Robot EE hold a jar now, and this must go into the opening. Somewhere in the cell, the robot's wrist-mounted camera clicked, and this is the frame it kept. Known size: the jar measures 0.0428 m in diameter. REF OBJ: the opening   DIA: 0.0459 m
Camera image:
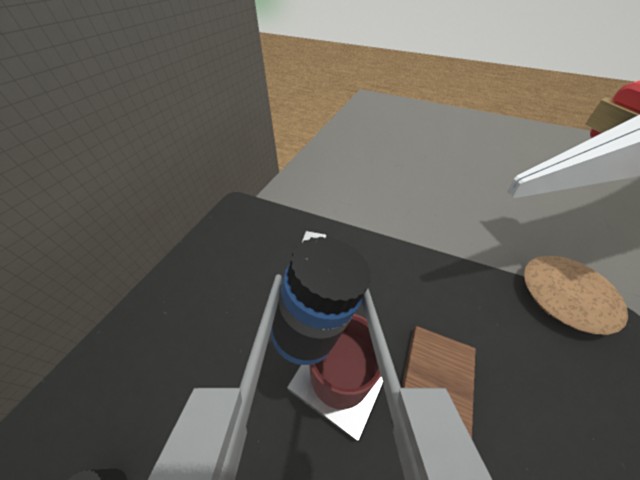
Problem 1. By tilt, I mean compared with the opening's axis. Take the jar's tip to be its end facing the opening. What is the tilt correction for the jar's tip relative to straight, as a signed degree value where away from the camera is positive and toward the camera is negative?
+8.2°

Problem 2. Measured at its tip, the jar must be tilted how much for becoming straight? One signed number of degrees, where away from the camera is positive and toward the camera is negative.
+8.2°

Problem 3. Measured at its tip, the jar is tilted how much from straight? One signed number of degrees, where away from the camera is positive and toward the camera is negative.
-8.2°

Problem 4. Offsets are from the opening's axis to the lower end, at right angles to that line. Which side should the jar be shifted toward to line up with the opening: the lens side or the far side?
the lens side

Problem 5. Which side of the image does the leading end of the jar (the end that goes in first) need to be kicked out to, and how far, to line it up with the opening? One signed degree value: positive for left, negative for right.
-13.9°

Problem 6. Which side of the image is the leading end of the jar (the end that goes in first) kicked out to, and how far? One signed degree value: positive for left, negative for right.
13.9°

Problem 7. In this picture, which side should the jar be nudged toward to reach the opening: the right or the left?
It should be nudged toward the right.

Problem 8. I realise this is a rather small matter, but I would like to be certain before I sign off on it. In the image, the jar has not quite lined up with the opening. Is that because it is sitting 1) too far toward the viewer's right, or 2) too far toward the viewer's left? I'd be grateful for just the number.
2
